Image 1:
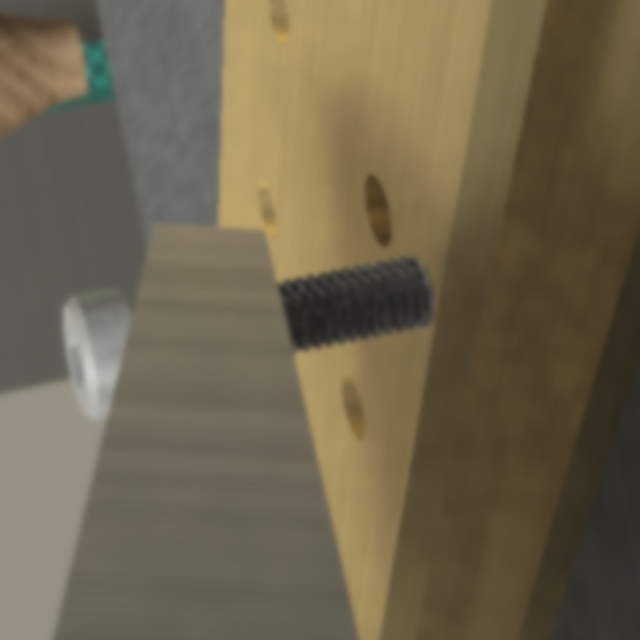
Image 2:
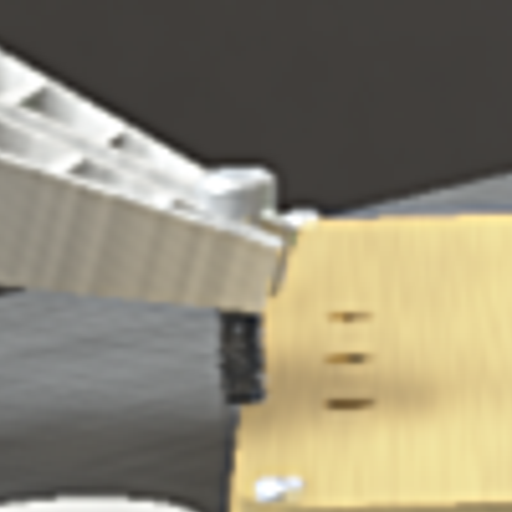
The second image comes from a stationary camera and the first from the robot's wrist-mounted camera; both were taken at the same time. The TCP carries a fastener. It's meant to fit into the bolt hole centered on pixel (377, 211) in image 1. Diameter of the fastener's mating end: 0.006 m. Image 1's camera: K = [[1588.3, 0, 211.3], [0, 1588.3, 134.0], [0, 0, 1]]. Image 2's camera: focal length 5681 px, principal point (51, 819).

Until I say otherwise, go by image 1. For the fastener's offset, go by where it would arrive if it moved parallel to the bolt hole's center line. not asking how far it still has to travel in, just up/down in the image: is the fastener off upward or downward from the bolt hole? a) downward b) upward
a
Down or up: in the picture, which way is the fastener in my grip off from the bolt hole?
down
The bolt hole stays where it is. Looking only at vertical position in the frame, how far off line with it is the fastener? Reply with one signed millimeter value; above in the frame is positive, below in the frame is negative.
-7.1 mm
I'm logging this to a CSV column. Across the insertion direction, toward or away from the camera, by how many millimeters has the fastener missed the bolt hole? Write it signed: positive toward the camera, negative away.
11.1
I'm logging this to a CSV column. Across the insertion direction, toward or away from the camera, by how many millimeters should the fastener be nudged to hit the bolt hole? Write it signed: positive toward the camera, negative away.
-11.1
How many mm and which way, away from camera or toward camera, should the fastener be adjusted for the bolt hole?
11.1 mm away from the camera.
